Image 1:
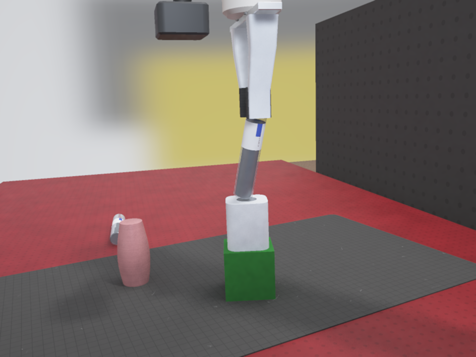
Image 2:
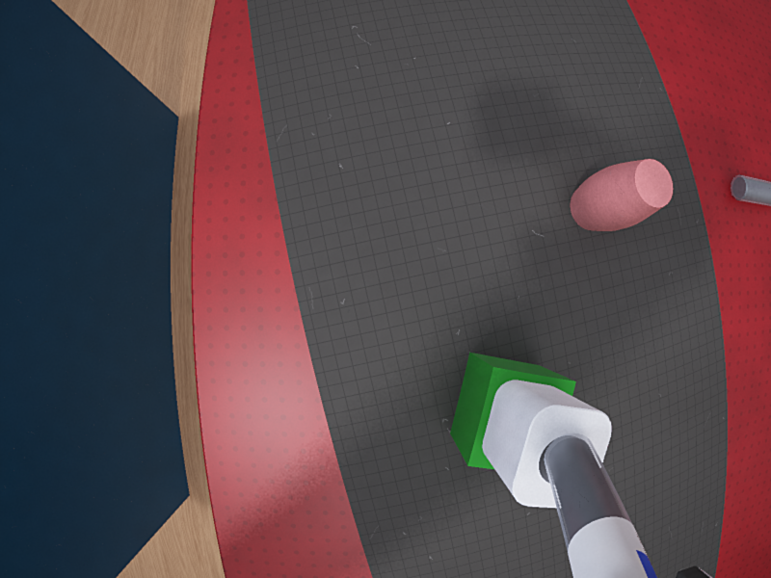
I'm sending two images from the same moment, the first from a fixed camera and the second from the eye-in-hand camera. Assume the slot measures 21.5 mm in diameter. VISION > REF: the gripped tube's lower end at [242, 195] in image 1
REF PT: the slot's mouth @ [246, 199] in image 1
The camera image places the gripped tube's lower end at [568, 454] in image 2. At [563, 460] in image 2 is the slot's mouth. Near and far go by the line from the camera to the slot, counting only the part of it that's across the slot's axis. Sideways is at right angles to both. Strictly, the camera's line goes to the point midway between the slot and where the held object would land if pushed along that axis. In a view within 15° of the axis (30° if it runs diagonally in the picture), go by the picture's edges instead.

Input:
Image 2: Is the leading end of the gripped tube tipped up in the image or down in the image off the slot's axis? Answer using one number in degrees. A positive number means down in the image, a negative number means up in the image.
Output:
-14
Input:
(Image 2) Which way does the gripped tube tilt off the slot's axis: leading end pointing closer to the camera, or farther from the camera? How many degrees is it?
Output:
Farther, 4 degrees
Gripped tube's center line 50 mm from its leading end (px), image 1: [250, 150]
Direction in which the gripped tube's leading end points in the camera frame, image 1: [-0.15, 0.92, 0.35]
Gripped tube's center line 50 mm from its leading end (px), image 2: [599, 535]
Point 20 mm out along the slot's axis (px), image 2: [585, 479]
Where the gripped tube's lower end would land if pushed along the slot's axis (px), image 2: [564, 451]
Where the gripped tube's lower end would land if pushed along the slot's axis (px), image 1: [242, 199]
